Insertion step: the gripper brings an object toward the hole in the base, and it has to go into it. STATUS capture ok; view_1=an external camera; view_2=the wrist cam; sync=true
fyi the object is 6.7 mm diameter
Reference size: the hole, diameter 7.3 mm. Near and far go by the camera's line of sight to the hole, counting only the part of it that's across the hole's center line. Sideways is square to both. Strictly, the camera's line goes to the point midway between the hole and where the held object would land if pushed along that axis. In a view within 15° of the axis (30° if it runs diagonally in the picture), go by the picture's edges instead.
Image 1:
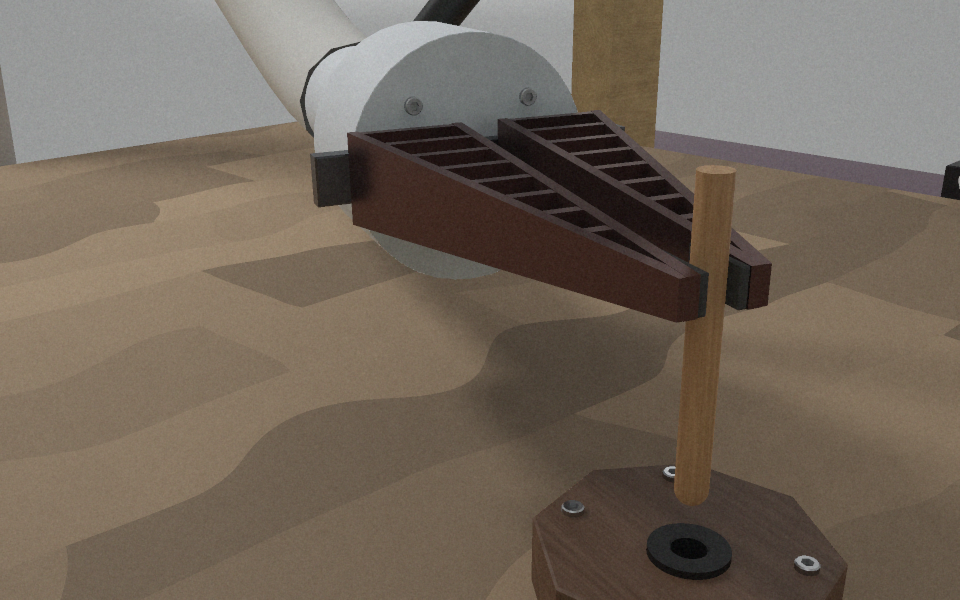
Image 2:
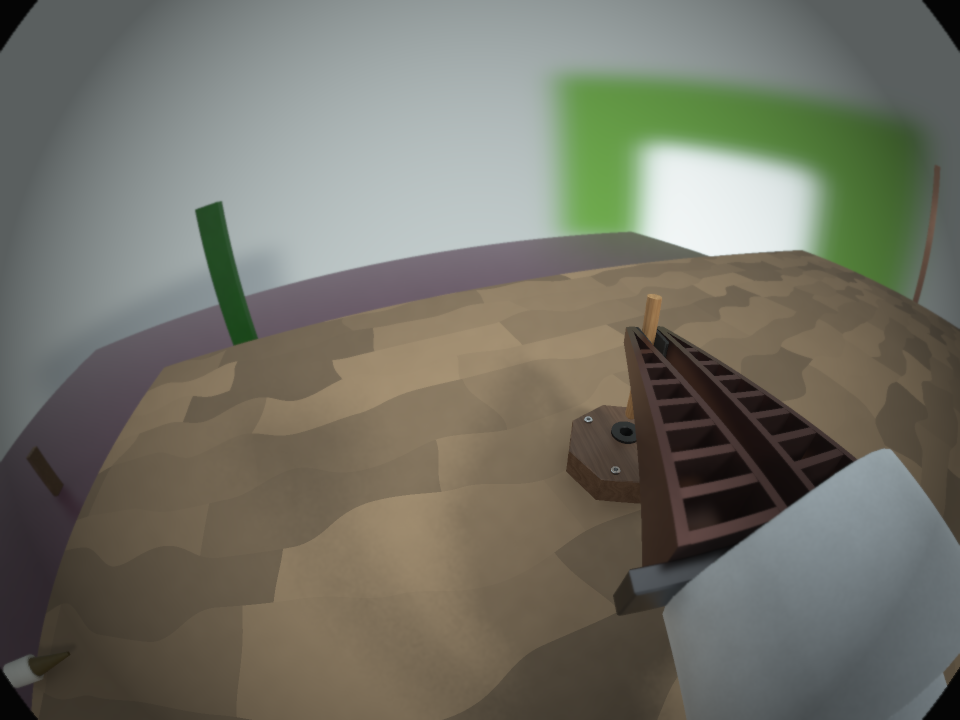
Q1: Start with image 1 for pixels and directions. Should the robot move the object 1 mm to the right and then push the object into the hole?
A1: Yes. It's already straight, so go ahead.
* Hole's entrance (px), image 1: [689, 546]
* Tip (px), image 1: [690, 502]
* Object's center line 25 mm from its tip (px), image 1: [699, 388]
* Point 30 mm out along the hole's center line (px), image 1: [701, 413]
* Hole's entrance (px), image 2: [626, 431]
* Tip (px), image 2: [630, 417]
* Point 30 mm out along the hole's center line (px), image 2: [636, 385]
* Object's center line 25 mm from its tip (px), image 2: [639, 378]
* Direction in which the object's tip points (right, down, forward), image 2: [0.05, 0.86, 0.51]
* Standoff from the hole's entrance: 10 mm
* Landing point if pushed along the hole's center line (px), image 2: [626, 431]
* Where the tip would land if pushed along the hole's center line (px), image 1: [686, 545]
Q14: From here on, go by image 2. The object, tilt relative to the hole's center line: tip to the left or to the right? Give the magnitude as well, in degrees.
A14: 1 degree left
